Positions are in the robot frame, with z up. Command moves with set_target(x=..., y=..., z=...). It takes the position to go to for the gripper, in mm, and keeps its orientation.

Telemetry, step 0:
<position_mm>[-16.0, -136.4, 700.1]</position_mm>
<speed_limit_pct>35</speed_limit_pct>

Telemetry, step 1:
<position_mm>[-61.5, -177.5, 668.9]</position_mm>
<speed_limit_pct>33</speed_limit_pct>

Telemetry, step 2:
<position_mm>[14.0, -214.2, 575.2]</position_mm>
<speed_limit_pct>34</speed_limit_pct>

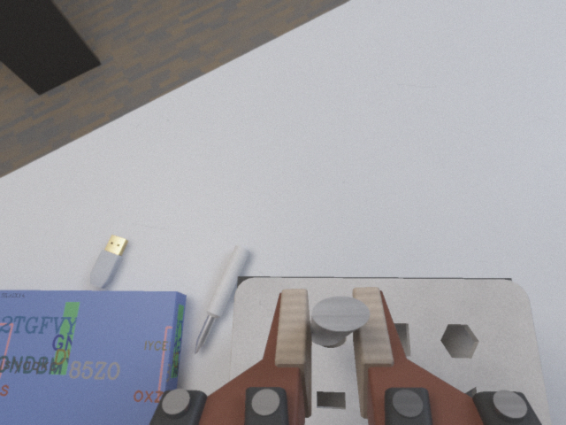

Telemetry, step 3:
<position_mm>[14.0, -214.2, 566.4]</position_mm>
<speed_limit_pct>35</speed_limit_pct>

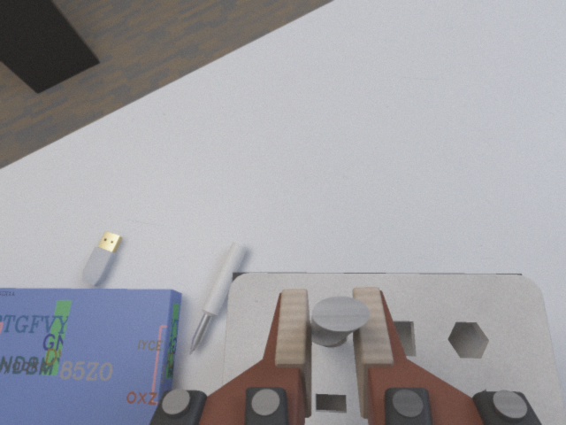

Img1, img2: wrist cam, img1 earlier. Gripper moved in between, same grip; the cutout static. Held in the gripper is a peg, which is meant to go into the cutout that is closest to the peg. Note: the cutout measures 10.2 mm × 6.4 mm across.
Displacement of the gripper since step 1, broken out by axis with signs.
[75.5, -36.7, -102.5]
